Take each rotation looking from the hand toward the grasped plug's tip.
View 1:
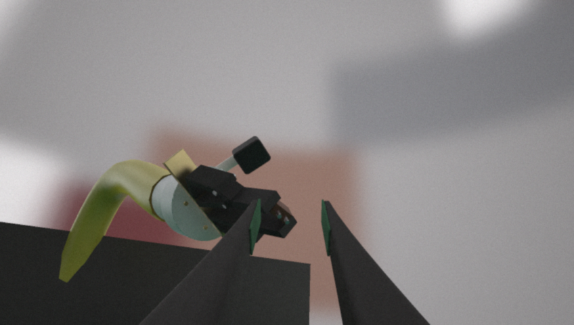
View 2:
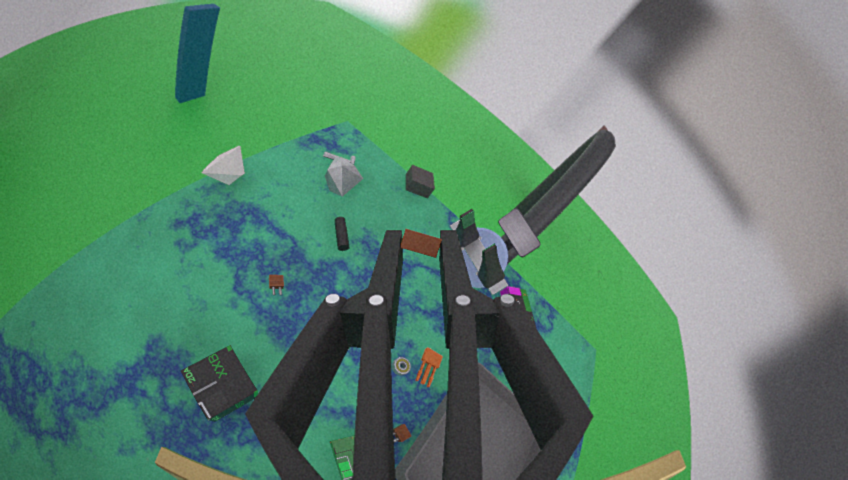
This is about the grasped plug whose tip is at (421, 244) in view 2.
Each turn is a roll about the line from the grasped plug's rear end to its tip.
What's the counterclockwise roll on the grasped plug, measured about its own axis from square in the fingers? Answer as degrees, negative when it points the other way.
-16
